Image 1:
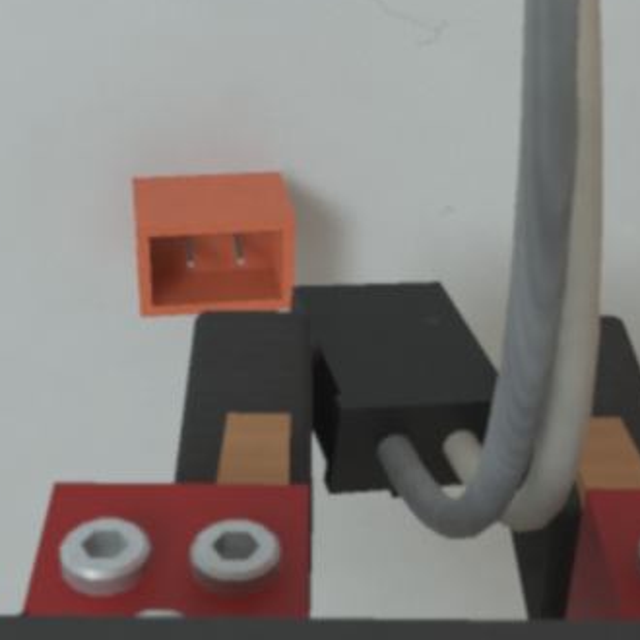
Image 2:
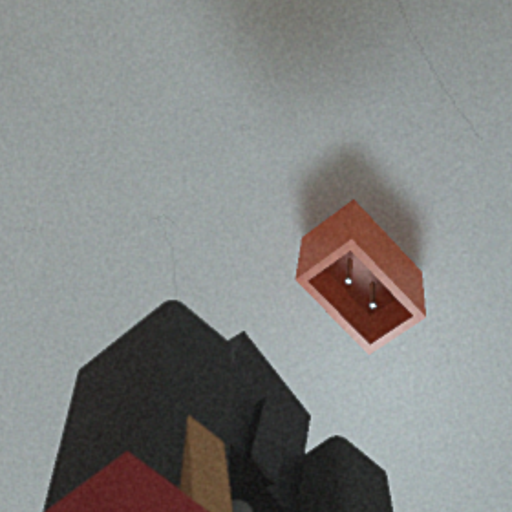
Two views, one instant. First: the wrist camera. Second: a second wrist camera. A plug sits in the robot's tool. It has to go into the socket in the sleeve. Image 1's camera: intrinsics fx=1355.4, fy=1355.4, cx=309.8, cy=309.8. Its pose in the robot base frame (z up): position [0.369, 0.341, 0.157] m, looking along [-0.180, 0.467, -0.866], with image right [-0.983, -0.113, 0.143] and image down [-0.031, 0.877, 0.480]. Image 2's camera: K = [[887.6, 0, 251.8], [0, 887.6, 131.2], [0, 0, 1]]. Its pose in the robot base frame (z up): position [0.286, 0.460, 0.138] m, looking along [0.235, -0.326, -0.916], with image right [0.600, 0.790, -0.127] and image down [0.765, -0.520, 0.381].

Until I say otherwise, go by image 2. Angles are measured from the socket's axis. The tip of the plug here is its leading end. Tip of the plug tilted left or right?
Right
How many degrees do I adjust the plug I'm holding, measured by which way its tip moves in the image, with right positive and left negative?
-2°
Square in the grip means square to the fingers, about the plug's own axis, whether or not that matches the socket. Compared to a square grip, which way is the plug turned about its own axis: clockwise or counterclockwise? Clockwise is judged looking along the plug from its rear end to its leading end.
Clockwise
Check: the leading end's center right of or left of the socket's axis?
Left
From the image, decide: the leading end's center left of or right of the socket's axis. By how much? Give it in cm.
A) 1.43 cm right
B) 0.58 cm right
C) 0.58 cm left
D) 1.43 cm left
D
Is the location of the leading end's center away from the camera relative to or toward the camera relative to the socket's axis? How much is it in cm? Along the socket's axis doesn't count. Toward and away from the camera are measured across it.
Toward, 0.24 cm
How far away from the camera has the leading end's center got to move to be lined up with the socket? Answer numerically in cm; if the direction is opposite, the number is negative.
+0.24
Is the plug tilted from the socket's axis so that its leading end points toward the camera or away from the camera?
Away
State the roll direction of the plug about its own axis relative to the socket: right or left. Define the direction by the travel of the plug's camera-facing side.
Right
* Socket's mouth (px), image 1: [217, 268]
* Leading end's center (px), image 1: [361, 319]
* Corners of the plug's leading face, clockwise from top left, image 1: [291, 284], [439, 279], [426, 352], [283, 358]
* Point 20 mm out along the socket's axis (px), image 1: [232, 354]
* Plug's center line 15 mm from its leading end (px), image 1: [406, 406]
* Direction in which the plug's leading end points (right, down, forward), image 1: [-0.24, -0.51, 0.82]
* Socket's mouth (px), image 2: [360, 298]
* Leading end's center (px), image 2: [252, 386]
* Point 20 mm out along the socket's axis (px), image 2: [358, 376]
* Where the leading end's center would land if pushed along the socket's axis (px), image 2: [274, 275]
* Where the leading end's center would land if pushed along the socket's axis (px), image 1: [318, 201]
